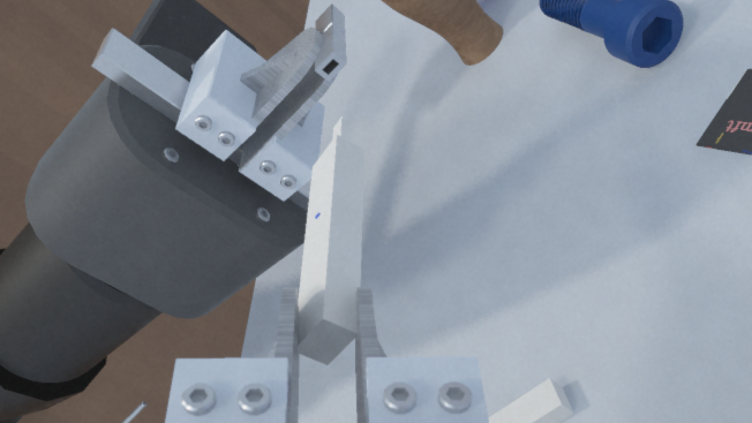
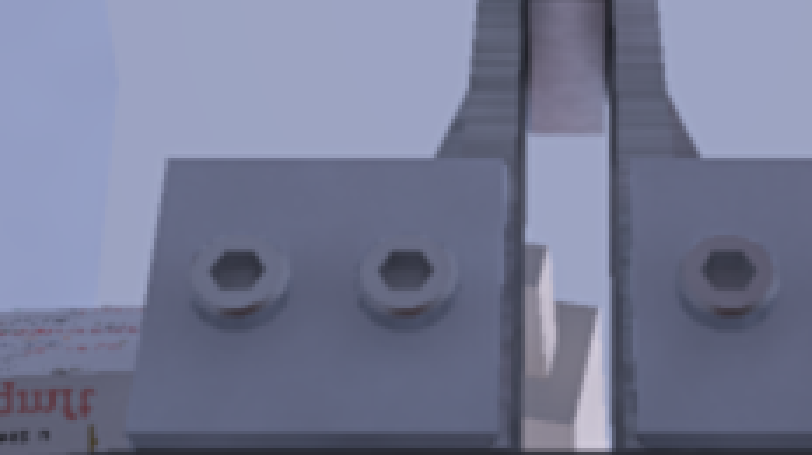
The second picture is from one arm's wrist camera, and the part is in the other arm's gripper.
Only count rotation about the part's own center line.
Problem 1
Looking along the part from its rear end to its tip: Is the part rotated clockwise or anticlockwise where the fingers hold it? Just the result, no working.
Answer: Clockwise
